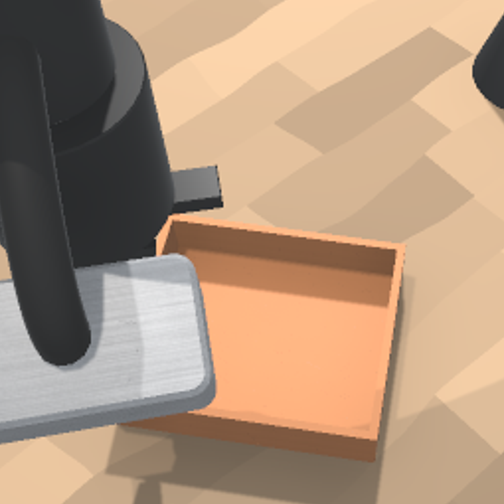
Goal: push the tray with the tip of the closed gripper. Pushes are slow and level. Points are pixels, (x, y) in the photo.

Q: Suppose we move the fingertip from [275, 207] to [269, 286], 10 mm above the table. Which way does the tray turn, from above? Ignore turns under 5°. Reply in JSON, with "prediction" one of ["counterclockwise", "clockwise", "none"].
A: {"prediction": "none"}
